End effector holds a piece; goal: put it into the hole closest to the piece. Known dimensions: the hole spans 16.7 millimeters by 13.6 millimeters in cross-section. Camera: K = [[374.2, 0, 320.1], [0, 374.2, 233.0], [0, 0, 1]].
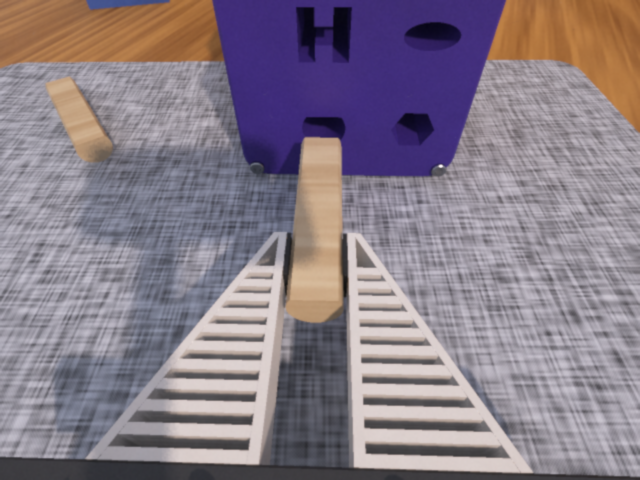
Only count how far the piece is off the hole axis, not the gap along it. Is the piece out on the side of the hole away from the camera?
Yes

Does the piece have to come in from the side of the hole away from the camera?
Yes

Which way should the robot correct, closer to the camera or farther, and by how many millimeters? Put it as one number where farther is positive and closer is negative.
-0.7 mm
